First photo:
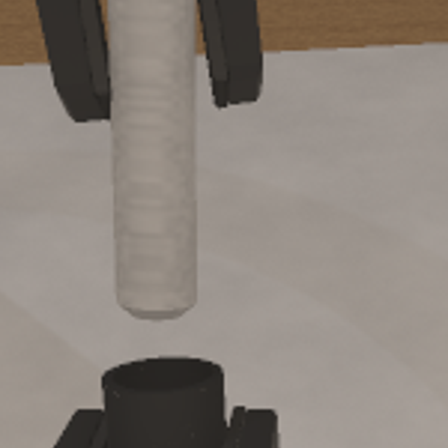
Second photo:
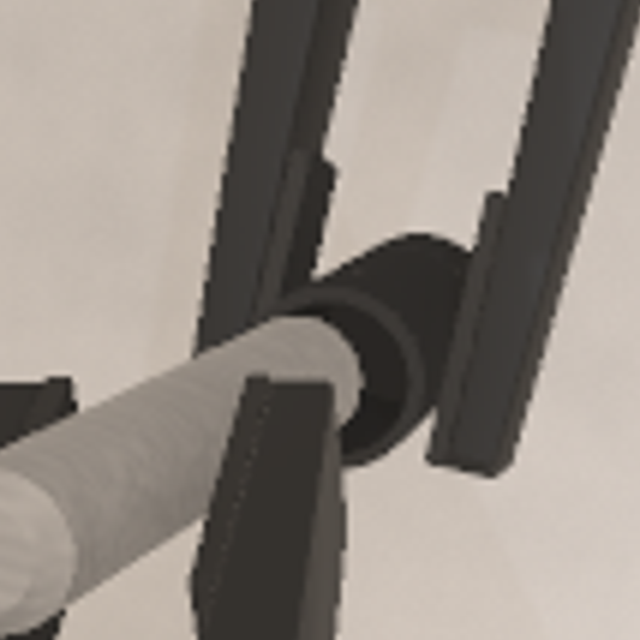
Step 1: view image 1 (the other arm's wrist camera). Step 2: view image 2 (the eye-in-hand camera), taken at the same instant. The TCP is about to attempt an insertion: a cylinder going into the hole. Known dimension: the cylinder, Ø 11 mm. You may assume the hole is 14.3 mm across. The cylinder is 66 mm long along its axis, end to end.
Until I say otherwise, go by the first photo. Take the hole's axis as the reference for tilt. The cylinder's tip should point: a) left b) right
b
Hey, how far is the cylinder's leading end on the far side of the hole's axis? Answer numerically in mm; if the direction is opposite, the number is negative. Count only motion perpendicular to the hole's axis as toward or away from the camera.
-2
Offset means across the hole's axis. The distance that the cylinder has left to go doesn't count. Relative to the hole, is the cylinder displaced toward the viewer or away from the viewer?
Toward the viewer
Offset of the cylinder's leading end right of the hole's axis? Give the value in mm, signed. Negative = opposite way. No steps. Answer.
0
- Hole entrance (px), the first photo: (162, 374)
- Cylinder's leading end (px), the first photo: (156, 313)
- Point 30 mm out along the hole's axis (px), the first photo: (146, 163)
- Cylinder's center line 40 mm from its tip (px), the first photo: (151, 13)
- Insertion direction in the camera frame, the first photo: [0.00, 0.94, 0.34]
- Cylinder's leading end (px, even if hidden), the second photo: (306, 374)
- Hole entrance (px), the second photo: (331, 378)
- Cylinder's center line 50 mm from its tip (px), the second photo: (81, 500)
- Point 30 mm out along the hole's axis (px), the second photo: (241, 444)
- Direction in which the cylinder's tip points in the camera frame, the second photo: [0.14, -0.22, 0.97]
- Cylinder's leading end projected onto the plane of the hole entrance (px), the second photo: (332, 356)
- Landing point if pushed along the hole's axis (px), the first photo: (162, 378)
